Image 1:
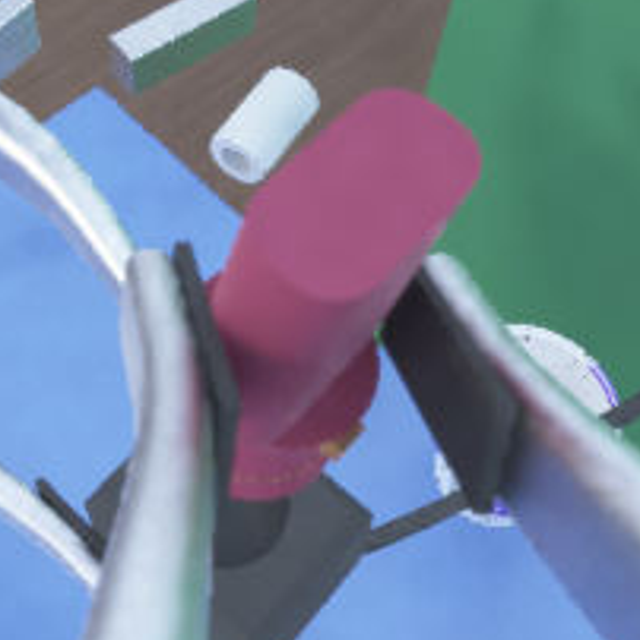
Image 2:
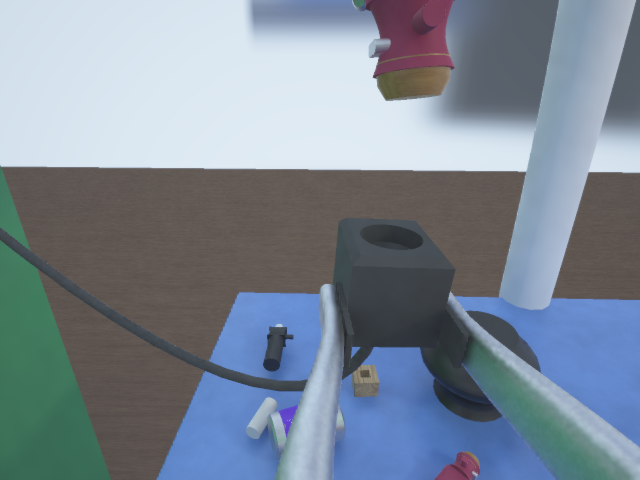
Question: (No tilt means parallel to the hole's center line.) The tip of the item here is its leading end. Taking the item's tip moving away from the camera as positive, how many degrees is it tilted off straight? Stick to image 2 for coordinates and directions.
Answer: -5°

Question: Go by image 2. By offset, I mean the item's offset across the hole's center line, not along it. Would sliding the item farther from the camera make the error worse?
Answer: Yes

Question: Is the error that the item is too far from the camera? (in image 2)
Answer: Yes

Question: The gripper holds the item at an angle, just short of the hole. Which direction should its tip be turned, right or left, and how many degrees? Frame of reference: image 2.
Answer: Left, 10 degrees

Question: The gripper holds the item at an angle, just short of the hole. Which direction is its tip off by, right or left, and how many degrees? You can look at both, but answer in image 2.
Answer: Right, 10 degrees

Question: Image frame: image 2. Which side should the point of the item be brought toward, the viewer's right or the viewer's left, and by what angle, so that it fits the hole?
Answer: The viewer's left, 10°
